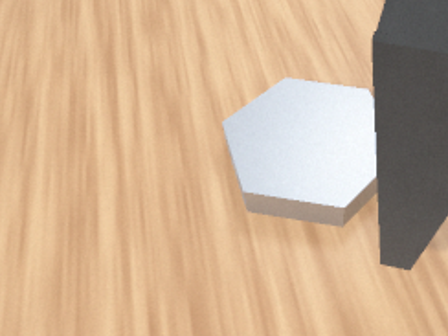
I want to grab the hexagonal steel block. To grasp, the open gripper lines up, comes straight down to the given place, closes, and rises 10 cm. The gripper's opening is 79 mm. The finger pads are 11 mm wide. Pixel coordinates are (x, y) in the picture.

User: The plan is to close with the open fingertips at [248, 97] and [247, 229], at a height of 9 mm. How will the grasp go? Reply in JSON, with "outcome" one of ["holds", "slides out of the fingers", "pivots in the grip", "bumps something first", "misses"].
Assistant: {"outcome": "slides out of the fingers"}
